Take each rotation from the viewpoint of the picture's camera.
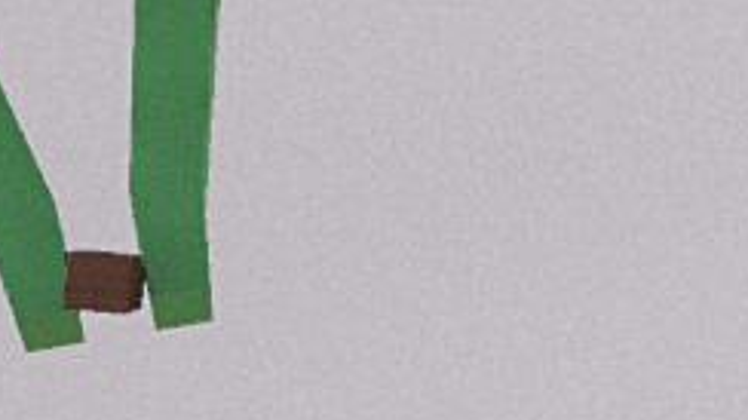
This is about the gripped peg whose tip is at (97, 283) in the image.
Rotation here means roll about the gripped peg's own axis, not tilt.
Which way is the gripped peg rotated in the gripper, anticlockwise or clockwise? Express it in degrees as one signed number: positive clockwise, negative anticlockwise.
16
